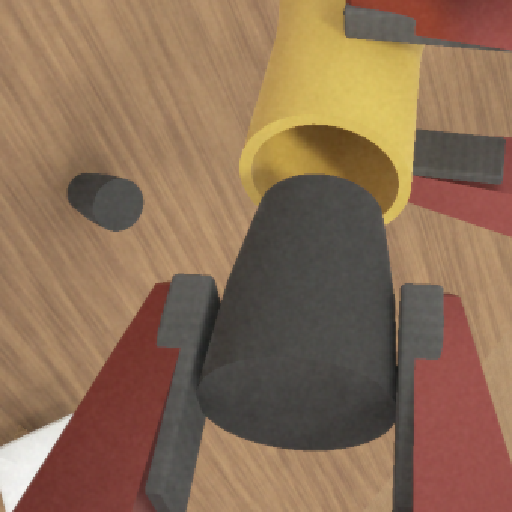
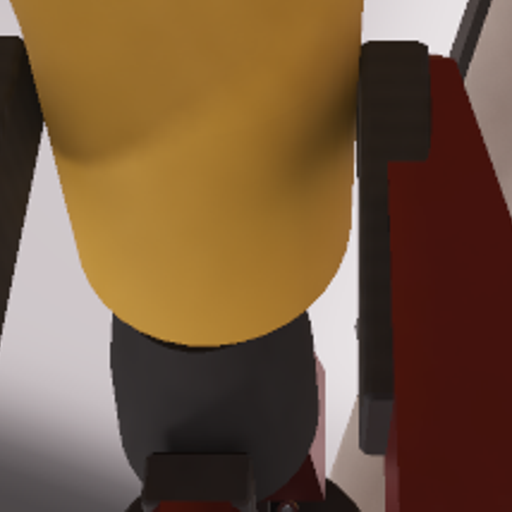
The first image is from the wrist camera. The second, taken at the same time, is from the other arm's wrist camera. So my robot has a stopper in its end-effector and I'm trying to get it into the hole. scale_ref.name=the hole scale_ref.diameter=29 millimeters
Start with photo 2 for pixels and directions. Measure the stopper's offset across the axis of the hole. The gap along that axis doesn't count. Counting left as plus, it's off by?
2.1 mm

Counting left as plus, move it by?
-2.1 mm

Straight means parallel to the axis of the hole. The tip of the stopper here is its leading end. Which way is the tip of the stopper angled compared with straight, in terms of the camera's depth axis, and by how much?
Away from the camera, 2°

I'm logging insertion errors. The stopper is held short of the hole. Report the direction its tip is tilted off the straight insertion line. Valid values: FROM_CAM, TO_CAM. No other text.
FROM_CAM

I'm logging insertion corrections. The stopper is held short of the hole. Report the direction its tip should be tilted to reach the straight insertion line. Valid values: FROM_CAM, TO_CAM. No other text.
TO_CAM
